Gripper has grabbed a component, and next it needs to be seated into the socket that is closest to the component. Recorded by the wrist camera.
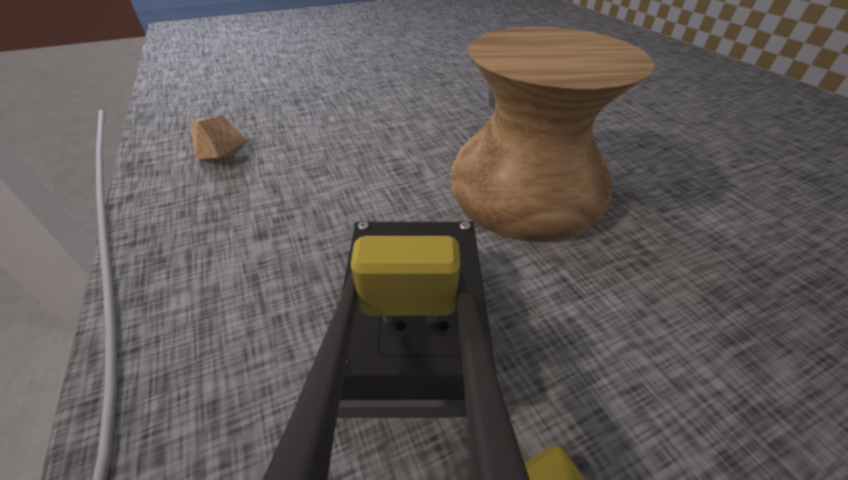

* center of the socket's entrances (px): [422, 326]
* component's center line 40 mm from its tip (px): [406, 265]
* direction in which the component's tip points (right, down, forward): [0.00, 0.66, 0.75]
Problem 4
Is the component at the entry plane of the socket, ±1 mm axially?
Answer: yes
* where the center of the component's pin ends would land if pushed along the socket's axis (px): [409, 320]
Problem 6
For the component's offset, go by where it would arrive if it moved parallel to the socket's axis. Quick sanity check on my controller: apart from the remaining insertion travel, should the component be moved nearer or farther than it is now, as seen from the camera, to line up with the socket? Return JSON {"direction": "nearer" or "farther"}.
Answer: {"direction": "nearer"}
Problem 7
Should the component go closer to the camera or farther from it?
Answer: Closer
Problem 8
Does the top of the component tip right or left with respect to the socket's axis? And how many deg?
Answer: left, 1°
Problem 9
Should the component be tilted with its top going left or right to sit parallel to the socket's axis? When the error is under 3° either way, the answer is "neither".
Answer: neither
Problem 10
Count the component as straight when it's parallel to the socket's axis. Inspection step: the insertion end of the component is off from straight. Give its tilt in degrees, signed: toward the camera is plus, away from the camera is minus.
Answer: -5°
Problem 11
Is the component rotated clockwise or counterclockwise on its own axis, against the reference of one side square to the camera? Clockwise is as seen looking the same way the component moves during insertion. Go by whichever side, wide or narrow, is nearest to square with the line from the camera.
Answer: clockwise
